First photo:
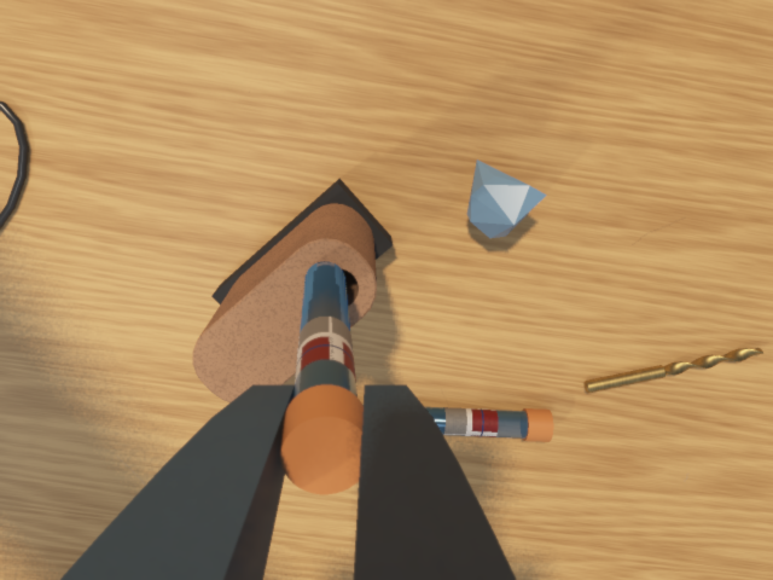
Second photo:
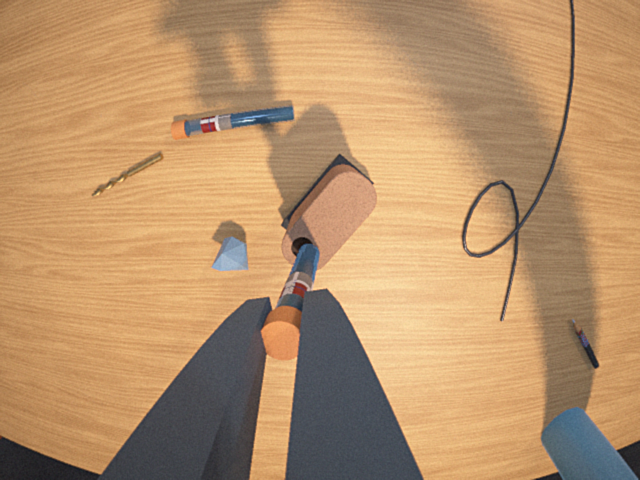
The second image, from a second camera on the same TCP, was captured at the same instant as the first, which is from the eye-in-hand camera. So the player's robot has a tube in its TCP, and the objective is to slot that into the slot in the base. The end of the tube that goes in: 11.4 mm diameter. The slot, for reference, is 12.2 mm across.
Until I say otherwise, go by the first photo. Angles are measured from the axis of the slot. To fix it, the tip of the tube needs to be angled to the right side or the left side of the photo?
It needs to be angled to the right side.
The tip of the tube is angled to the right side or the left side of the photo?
It is angled to the left side.
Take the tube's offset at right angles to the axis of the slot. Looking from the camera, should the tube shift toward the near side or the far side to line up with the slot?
Far side
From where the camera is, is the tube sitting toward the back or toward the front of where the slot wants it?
front
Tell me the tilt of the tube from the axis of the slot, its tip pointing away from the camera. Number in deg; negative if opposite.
-1
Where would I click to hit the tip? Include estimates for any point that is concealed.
(325, 279)
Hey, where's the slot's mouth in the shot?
(337, 288)
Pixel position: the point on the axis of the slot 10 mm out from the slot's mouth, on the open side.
(336, 299)
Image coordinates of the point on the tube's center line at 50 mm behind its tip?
(325, 351)
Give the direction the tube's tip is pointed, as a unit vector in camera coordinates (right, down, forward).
[-0.09, -0.31, 0.95]
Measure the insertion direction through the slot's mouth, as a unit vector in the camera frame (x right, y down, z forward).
[-0.04, -0.29, 0.96]
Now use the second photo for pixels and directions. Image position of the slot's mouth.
(302, 247)
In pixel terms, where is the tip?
(309, 253)
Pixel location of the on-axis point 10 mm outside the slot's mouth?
(301, 253)
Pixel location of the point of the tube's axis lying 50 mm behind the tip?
(297, 290)
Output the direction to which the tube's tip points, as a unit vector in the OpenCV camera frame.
[0.06, -0.25, 0.96]
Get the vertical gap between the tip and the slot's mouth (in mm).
1.8 mm
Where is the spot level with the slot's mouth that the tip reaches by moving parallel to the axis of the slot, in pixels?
(309, 252)
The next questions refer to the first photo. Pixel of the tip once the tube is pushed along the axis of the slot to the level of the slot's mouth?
(325, 277)
